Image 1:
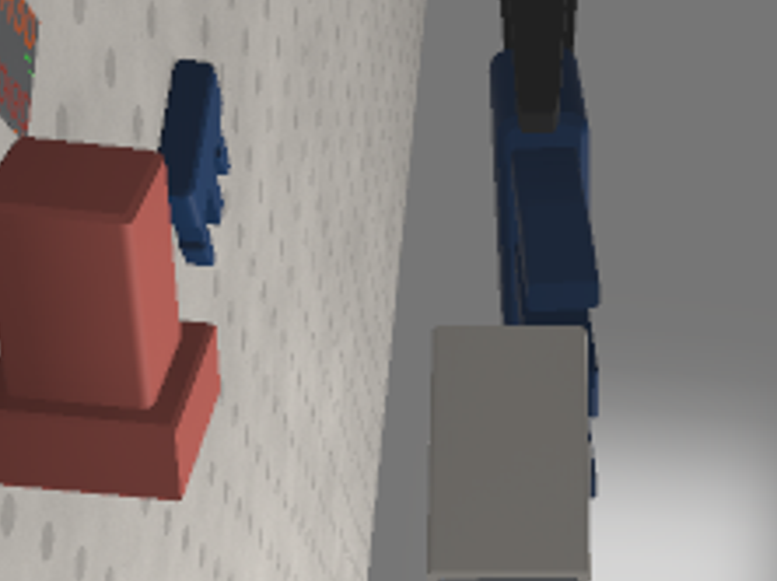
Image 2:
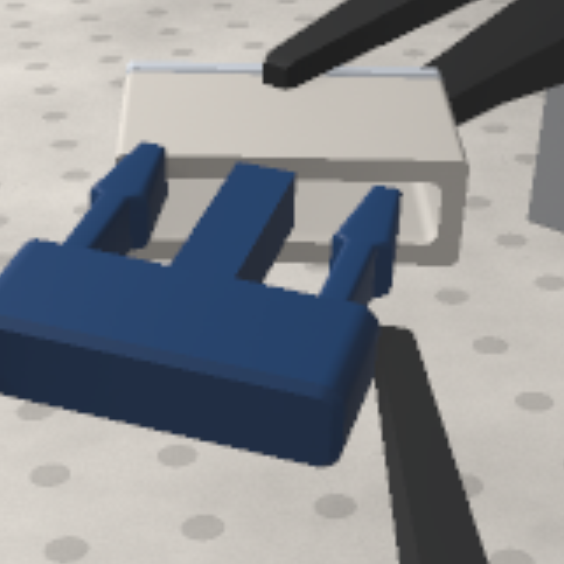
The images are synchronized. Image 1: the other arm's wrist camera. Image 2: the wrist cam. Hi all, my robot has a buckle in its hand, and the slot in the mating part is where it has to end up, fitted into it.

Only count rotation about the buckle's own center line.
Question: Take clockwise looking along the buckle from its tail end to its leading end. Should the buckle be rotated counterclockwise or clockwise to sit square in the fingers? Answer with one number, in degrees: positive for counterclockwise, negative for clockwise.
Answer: -1
